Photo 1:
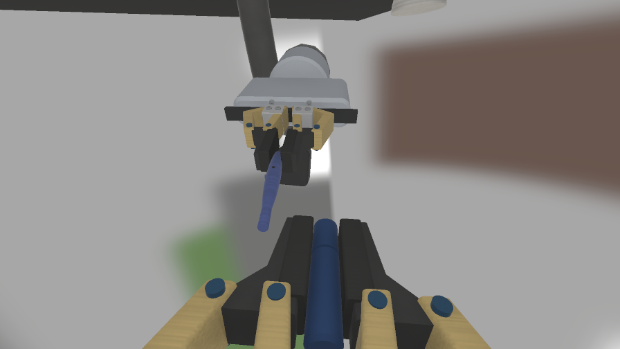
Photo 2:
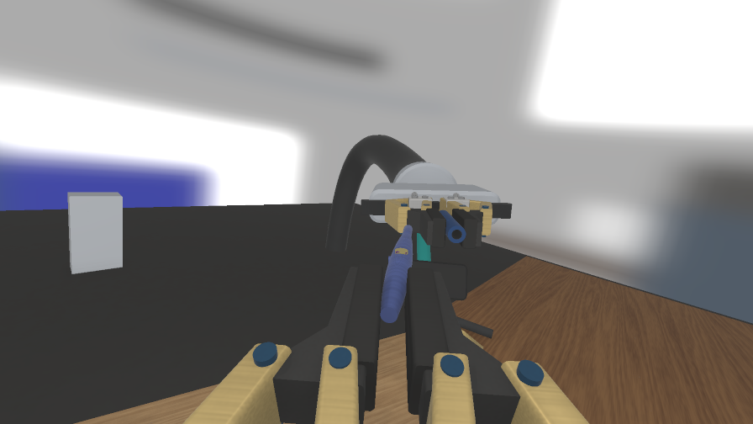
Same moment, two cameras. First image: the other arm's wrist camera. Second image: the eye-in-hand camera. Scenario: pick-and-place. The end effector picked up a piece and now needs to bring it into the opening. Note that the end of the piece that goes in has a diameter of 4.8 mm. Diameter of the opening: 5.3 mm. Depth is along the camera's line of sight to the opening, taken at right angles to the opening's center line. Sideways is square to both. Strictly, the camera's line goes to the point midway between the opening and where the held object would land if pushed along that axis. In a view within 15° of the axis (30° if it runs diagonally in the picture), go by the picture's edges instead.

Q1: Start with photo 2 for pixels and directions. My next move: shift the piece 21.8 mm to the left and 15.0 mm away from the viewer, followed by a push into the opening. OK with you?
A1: Not yet. That move goes the wrong way. Tilt the piece's tail end 7° to the right, pivoting on its tip. Shift the piece 21.8 mm to the right and 15.0 mm away from the viewer. Then guide it straight in.
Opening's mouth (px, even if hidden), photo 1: (325, 228)
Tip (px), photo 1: (262, 227)
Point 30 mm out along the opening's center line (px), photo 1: (326, 192)
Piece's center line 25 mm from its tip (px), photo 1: (269, 196)
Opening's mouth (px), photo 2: (456, 234)
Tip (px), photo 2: (408, 229)
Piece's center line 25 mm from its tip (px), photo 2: (404, 244)
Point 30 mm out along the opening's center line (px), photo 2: (471, 253)
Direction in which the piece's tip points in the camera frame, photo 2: [0.16, -0.21, 0.96]
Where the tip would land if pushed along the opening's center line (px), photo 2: (408, 228)
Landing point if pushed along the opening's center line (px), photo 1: (262, 228)

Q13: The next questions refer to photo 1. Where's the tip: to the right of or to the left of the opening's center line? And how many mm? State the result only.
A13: 25.6 mm left

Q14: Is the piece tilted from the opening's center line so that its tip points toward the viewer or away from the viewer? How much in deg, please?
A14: 1° away
